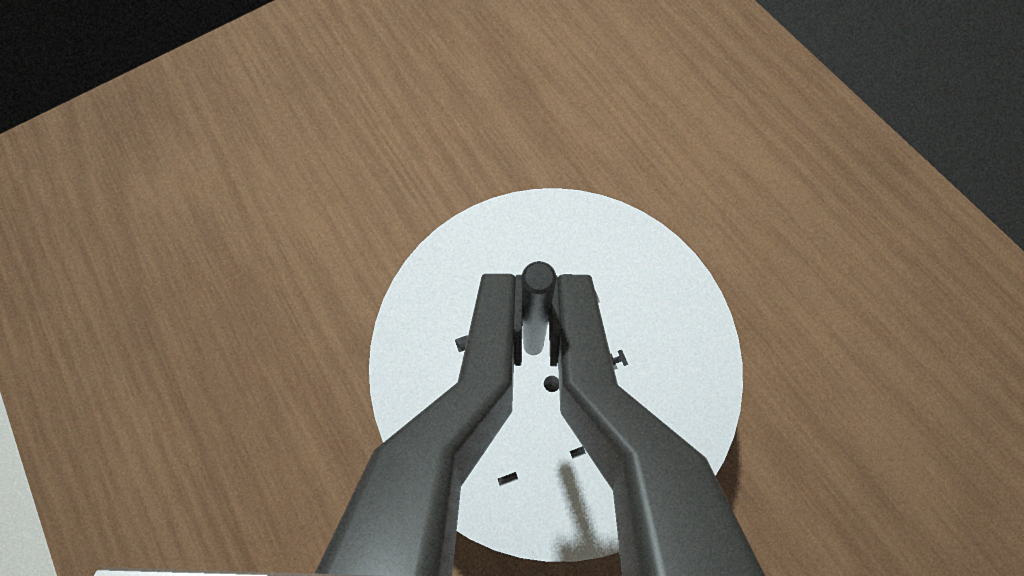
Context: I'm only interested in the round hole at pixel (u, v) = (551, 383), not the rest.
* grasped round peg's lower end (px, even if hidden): (533,345)
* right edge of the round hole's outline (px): (560,383)
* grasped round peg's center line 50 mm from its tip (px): (537,292)
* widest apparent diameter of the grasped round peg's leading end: 16 px
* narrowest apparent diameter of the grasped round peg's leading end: 16 px
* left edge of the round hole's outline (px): (543,383)
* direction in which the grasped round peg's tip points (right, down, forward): [0.03, 0.30, 0.95]

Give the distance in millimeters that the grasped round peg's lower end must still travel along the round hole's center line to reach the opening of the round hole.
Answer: Unclear when looking along the axis: roughly 31 to 49 mm. A side view would settle it.
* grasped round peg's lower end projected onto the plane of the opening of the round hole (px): (531,367)

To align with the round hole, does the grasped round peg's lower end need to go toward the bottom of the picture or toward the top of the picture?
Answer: down

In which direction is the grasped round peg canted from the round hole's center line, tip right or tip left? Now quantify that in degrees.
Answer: 0°
